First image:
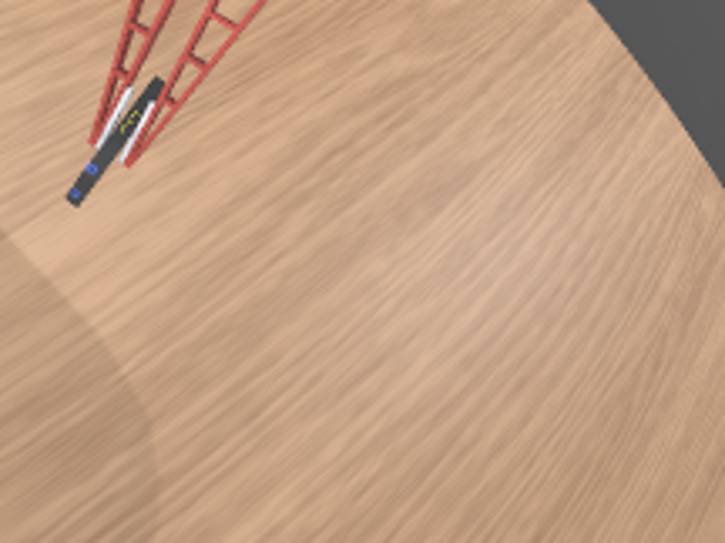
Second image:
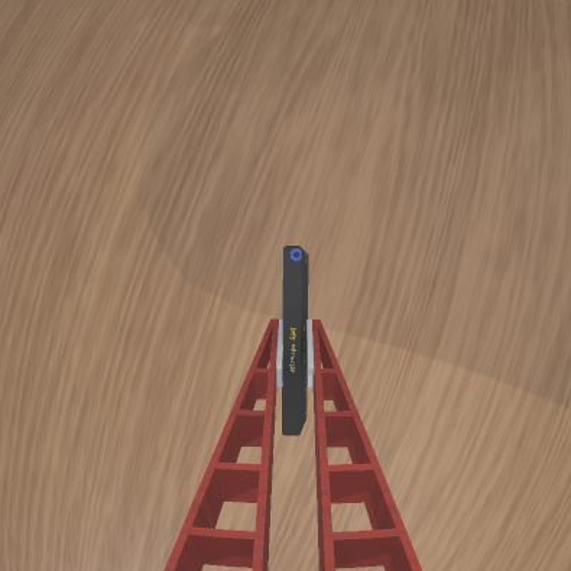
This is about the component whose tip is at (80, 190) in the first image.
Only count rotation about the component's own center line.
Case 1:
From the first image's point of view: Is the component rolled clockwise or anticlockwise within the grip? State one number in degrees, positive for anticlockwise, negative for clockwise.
-8
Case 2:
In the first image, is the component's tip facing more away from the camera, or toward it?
Toward
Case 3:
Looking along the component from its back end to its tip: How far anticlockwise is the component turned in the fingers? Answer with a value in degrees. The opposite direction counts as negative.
8
